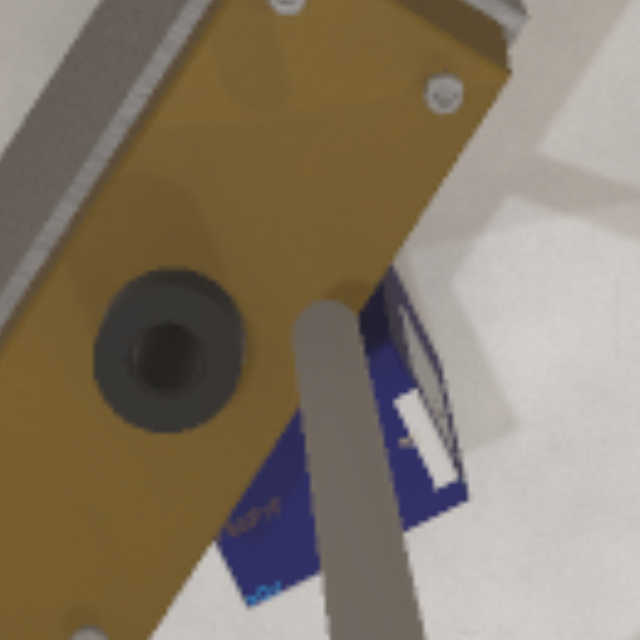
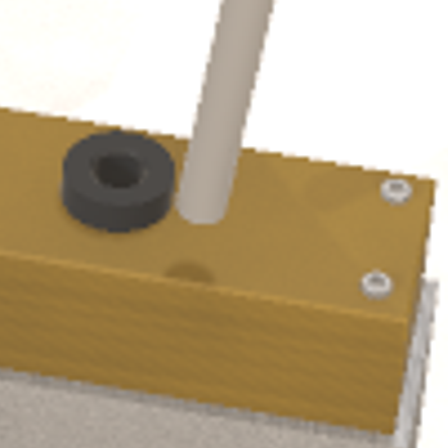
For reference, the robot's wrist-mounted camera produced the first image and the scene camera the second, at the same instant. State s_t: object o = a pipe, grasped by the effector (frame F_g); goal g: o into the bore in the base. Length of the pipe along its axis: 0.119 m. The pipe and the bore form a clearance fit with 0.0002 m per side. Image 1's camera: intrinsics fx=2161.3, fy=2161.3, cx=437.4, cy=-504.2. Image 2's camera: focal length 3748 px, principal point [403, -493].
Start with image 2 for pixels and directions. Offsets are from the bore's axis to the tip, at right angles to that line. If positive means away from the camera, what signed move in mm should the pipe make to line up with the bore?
+14 mm
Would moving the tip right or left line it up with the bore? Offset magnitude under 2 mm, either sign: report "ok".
Left
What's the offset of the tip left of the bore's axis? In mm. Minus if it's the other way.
-12
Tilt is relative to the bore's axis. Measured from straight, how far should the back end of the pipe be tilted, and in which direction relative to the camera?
3°, away from the camera
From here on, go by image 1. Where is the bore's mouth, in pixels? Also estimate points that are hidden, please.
[167, 359]
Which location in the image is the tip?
[326, 333]
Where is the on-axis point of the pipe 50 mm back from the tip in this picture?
[360, 536]
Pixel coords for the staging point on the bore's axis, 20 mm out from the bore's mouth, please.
[144, 443]
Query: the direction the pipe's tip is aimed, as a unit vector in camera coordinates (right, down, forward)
[-0.11, 0.05, 0.99]
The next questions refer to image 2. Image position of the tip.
[200, 206]
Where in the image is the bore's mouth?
[119, 167]
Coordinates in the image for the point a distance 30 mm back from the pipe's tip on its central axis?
[236, 49]
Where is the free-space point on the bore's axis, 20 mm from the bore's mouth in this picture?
[127, 59]
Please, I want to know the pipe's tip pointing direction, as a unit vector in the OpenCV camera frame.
[-0.19, 0.82, 0.55]
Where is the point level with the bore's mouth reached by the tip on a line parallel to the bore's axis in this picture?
[197, 238]
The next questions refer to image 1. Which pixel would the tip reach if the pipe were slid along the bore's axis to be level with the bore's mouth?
[328, 312]
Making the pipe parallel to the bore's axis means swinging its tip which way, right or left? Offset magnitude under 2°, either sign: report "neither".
Right
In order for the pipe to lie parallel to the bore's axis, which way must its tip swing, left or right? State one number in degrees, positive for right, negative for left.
5
